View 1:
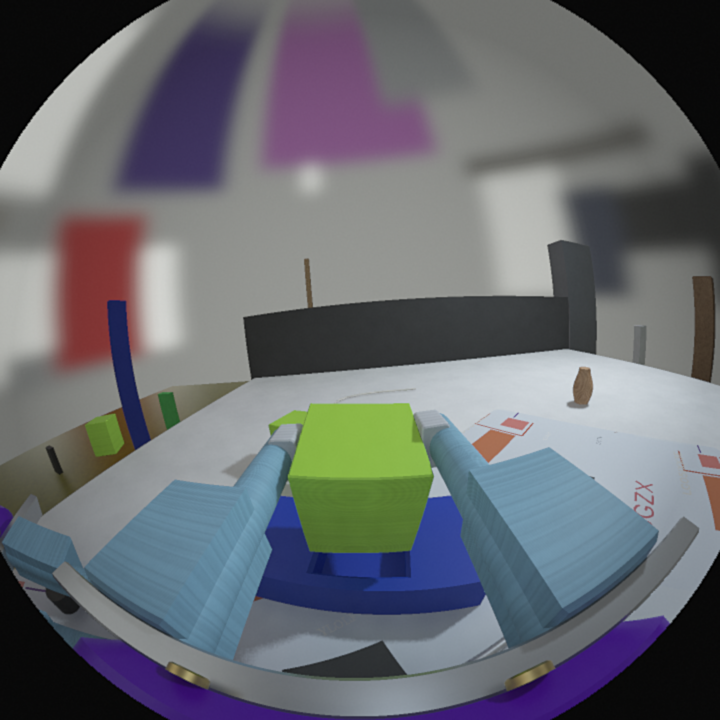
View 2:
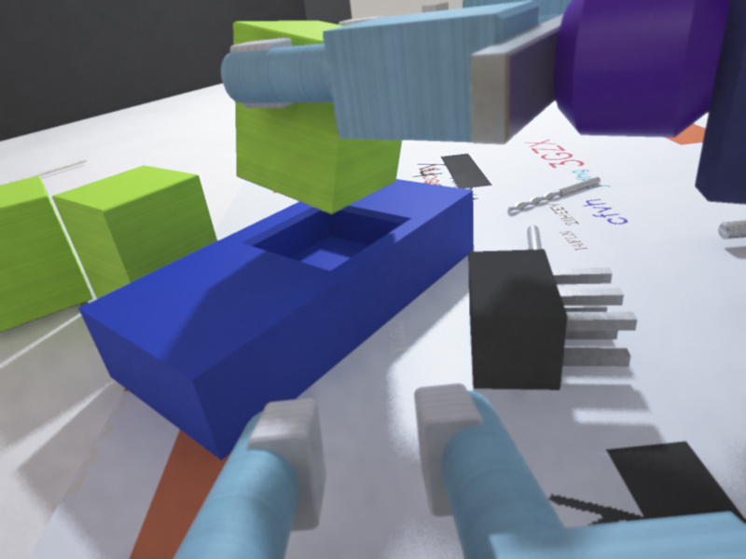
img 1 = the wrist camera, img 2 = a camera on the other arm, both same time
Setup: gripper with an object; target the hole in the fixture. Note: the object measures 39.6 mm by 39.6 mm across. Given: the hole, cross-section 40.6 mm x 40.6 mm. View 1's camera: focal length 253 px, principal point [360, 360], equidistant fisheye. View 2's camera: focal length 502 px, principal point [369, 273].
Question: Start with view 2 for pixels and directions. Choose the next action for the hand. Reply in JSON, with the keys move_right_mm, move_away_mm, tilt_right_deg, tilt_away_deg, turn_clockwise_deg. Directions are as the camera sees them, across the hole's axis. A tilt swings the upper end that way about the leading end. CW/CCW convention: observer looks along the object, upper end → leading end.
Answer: {"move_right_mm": -0.1, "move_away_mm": -0.5, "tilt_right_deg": -13, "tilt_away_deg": 4, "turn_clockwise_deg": 7}
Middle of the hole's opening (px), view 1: [362, 541]
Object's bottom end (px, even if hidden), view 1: [360, 515]
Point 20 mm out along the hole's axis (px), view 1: [358, 513]
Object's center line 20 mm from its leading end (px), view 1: [360, 487]
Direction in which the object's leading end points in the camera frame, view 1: [0.00, 0.93, 0.36]
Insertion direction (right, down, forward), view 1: [0.09, 0.98, 0.15]
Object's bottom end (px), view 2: [319, 180]
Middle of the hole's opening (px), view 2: [327, 230]
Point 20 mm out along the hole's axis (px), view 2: [318, 178]
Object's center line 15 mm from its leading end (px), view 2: [322, 137]
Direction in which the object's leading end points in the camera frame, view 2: [-0.12, 0.85, 0.52]
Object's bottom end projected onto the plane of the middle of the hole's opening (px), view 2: [327, 229]
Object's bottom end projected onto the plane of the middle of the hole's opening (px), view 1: [363, 541]
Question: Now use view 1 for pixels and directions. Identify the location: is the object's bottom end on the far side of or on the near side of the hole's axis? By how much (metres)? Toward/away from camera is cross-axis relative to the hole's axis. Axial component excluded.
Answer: 0.000 m
